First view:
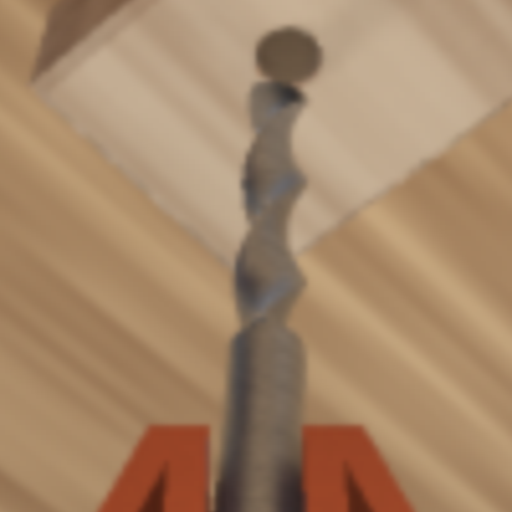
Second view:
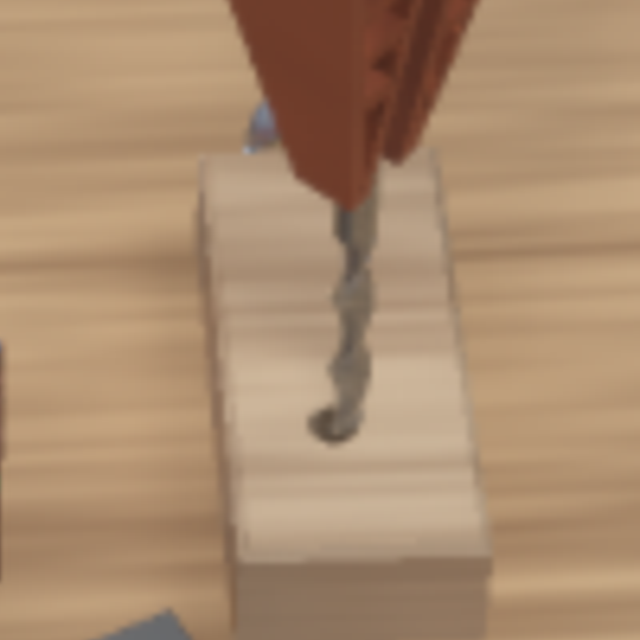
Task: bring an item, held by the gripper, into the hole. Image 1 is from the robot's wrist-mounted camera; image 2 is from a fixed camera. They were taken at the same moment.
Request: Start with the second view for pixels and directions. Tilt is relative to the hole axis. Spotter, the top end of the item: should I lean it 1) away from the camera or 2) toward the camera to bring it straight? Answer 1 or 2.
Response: 1
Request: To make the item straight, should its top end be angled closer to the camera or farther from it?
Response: It should be angled farther from the camera.
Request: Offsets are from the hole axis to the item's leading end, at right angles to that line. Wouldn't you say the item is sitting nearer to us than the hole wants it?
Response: Yes
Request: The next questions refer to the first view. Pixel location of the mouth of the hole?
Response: [288, 58]
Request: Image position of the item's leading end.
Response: [279, 94]
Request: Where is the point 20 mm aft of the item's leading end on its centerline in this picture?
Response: [273, 227]
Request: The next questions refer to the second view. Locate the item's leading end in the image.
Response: [346, 424]
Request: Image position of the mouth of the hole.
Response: [333, 424]
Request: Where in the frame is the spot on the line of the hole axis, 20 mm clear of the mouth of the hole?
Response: [342, 310]
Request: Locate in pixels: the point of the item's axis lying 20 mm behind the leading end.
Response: [351, 313]
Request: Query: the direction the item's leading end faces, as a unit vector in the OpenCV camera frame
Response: [-0.01, 0.74, 0.67]
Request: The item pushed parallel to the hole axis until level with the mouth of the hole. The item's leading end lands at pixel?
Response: [345, 437]
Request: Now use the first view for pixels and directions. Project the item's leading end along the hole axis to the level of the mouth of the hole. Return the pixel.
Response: [279, 81]
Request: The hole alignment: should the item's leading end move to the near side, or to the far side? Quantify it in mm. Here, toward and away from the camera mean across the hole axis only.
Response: 2.2 mm to the near side
